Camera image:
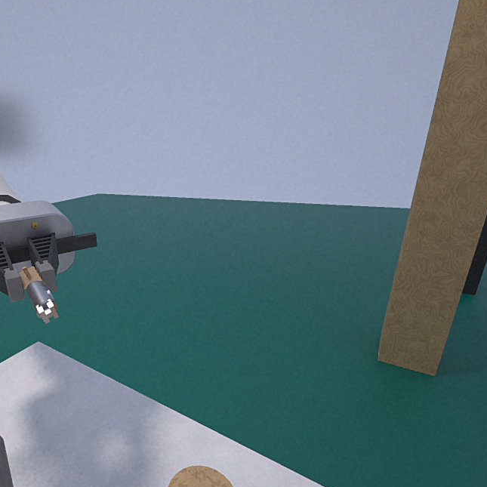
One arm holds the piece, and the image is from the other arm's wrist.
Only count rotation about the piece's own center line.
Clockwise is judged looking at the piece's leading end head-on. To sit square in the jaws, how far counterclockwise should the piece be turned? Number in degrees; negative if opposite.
-15
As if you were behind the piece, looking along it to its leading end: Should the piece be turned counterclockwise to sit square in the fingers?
Yes
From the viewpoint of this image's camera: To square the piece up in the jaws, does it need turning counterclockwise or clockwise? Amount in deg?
15° clockwise
